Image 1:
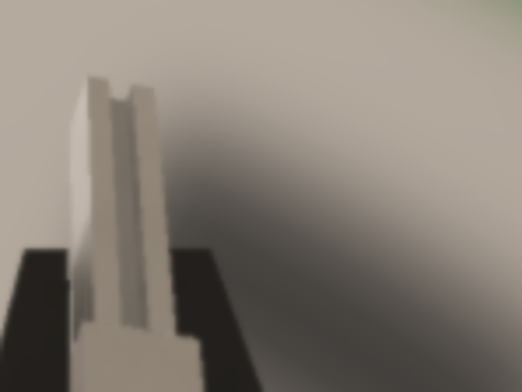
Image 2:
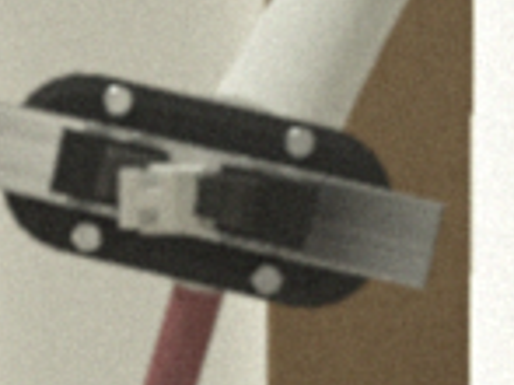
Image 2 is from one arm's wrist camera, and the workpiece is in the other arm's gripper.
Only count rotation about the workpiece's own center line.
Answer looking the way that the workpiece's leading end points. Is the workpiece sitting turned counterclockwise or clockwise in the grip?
Clockwise
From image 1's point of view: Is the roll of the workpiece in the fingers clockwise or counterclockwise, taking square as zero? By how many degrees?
14° clockwise
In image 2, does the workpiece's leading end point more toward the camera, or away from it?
Toward
